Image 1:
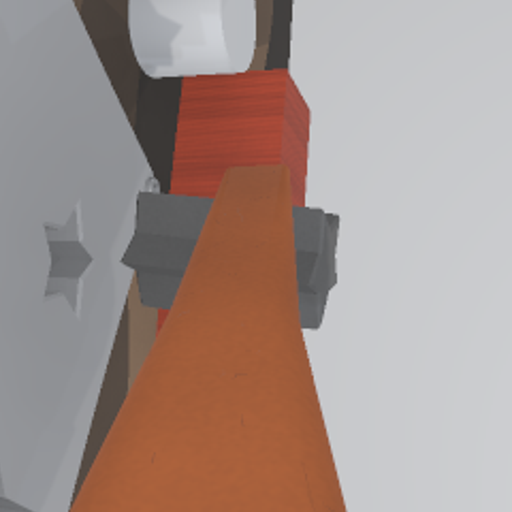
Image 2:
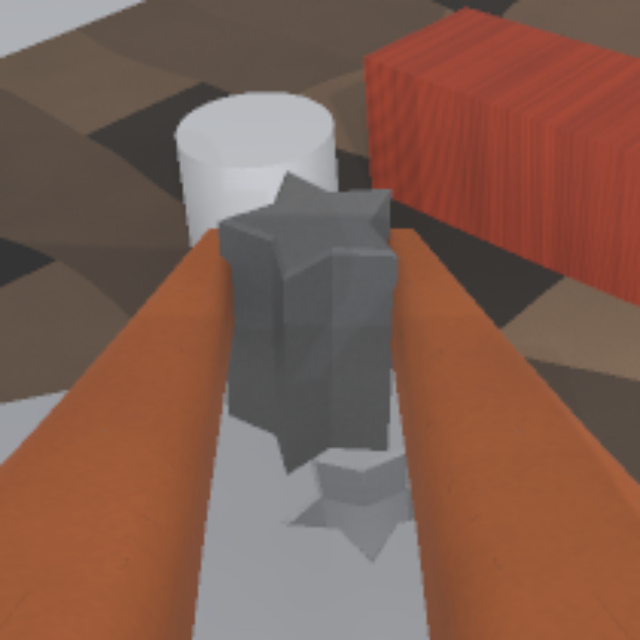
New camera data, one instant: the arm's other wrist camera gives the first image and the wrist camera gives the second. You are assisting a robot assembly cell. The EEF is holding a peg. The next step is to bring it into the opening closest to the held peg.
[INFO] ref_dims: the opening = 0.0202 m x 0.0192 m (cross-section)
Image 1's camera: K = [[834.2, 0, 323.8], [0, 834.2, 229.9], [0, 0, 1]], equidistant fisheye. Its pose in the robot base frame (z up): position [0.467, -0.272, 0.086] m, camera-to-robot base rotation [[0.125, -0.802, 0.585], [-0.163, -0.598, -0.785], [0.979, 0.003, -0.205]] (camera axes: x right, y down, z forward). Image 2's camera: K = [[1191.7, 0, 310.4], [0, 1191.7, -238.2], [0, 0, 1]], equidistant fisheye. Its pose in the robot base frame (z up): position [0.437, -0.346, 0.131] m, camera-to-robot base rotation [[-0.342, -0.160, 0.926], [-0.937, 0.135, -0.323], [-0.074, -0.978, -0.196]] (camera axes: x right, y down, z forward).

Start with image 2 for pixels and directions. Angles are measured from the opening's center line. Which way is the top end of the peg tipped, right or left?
It's tipped right.
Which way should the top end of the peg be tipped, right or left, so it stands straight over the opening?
It should be tipped left.
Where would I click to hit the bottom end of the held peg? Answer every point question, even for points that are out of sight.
(315, 418)
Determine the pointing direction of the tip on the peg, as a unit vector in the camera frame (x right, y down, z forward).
[0.00, 0.97, 0.26]
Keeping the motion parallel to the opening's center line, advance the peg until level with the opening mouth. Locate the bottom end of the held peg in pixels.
(324, 512)
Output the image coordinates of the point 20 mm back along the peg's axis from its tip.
(315, 298)
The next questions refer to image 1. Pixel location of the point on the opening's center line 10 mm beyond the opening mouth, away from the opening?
(118, 261)
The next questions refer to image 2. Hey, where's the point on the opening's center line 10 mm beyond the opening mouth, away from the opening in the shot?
(361, 446)
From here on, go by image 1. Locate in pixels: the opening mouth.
(69, 260)
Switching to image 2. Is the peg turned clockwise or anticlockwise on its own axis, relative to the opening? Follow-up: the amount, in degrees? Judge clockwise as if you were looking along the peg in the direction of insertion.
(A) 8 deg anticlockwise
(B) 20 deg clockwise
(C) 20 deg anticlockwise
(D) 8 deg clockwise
B
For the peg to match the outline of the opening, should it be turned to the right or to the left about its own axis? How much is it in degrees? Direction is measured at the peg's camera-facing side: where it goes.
20 deg right
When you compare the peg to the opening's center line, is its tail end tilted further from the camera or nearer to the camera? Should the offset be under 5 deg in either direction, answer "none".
none
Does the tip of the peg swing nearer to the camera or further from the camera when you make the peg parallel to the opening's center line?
Nearer
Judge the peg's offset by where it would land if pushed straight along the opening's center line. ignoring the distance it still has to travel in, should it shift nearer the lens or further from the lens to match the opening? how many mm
further from the lens, 2.0 mm
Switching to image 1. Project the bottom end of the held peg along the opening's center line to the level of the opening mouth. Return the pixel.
(56, 243)
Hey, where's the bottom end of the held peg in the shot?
(146, 244)
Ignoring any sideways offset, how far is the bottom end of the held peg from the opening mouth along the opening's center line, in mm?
17.5 mm
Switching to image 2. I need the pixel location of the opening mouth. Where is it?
(365, 497)
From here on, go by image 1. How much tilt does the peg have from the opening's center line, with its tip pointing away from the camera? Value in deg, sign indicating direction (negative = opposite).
1
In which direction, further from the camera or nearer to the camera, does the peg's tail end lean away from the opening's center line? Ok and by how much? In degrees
1 deg nearer
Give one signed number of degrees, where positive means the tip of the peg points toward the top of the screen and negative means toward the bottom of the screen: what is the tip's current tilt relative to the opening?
6
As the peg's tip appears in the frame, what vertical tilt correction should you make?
Tip tilted down
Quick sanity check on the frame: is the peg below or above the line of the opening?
Above
